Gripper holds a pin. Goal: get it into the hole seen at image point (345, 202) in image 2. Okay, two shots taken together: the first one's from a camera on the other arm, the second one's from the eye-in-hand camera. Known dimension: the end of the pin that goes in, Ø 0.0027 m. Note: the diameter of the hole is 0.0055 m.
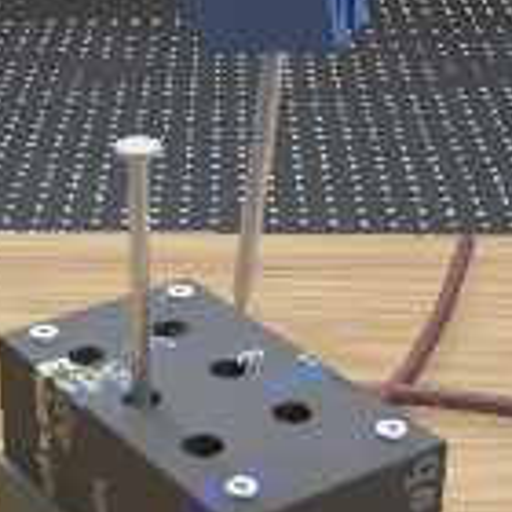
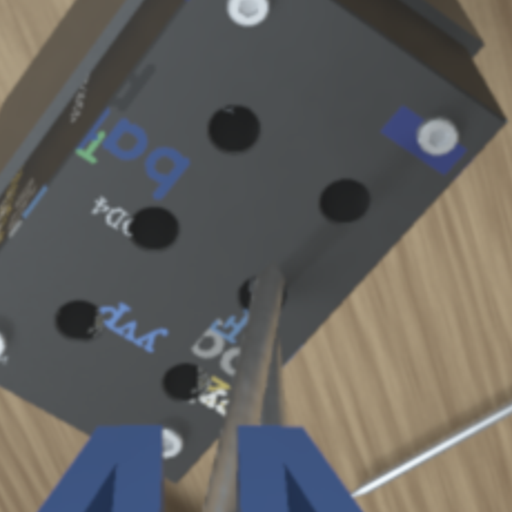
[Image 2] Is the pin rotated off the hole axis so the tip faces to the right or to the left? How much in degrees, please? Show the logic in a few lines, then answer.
Tip at [274, 261]
30 mm back along its center line: [234, 454]
If it were straight, that would be at [297, 478]
The difference has a component of 57.5 px to the left
At about 13.54 px/mm, that's 57.5 / 13.54 = 4.2 mm
Its rear end leans asin(4.2 / 30) = 8° that way, so its tip points to the right
Final answer: 8° right
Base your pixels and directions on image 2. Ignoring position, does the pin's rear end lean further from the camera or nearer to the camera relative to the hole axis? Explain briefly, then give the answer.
Tip at [274, 261]
30 mm back along its center line: [234, 454]
If it were straight, that would be at [297, 478]
The difference has a component of 28.6 px nearer to the camera
At about 10.67 px/mm, that's 28.6 / 10.67 = 2.7 mm
Its rear end leans asin(2.7 / 30) = 5° that way, so its tip points further from the camera
Final answer: Nearer
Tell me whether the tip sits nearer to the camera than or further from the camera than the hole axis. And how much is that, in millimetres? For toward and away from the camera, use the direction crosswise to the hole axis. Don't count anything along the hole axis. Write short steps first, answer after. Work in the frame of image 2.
Image 2: tip at [274, 261], hole at [345, 202]
Image 1: tip at [238, 317], hole at [202, 444]
Let g be the gap along the axis, d the offset away from image 2's camera, and s the offset to the right in image 2
s ≈ -8.3 mm
In image 2 it looks 4.1 mm out along the axis: 0.5 g + 0.87 d + 0.06 s = 4.1
In image 1 it looks 17.1 mm out along the axis: 0.84 g + 0.08 d - 0.53 s = 17.1
Solving: g = 15.5 mm, d = -3.6 mm
Final answer: 3.6 mm nearer
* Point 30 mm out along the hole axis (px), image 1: [204, 241]
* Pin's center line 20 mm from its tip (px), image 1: [258, 173]
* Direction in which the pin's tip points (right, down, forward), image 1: [-0.10, 0.92, 0.38]
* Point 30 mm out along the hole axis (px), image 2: [384, 370]
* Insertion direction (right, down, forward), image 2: [0.00, -0.41, 0.91]
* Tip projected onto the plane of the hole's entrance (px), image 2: [266, 187]
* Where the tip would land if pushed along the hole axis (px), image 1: [236, 415]
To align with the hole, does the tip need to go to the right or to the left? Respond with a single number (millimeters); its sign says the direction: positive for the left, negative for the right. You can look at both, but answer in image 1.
4.6
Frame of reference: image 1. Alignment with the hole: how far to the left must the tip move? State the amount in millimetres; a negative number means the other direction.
4.6
